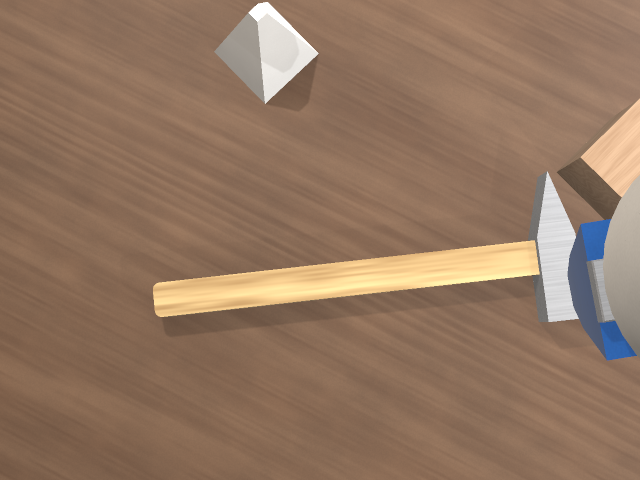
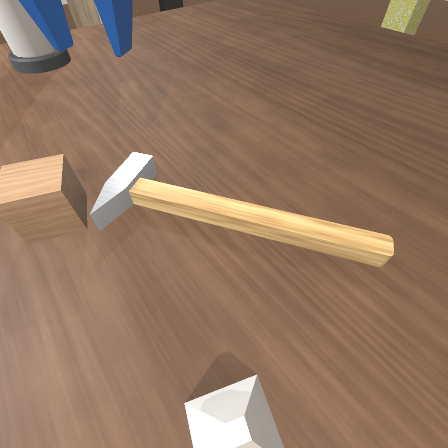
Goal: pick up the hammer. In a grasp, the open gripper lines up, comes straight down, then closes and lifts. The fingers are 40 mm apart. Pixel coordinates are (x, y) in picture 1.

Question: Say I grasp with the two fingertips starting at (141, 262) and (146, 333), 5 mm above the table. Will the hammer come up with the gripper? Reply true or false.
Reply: false
